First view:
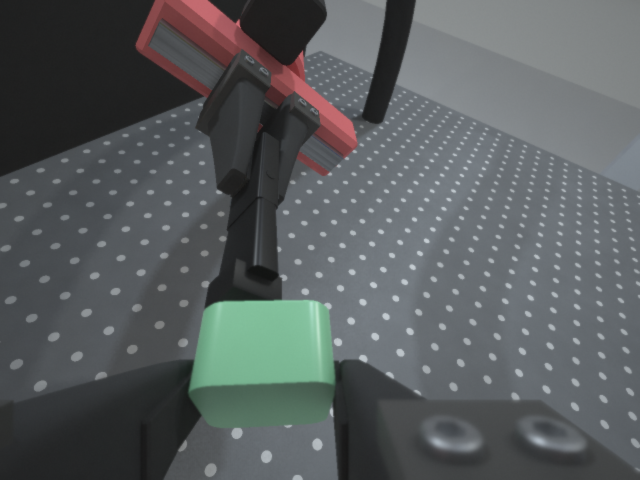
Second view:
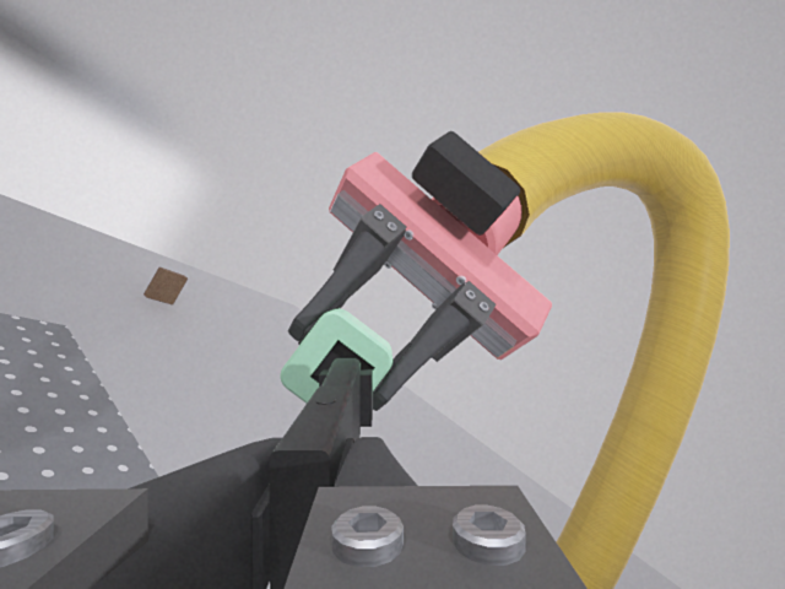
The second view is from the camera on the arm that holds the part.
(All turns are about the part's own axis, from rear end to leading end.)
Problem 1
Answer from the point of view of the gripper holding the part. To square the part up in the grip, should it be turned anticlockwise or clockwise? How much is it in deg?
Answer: 0°
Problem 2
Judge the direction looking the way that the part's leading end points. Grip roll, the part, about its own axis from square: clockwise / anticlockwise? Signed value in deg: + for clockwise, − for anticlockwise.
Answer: 0
